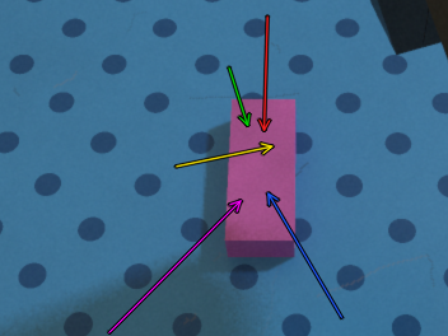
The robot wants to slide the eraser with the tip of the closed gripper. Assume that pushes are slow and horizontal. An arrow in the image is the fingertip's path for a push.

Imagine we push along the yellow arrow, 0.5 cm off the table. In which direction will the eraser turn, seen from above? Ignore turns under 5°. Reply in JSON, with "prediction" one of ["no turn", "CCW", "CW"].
{"prediction": "CW"}

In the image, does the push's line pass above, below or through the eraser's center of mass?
Above it

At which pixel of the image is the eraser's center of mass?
(262, 176)

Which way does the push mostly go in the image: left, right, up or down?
right

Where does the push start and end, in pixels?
From (176, 166) to (271, 146)
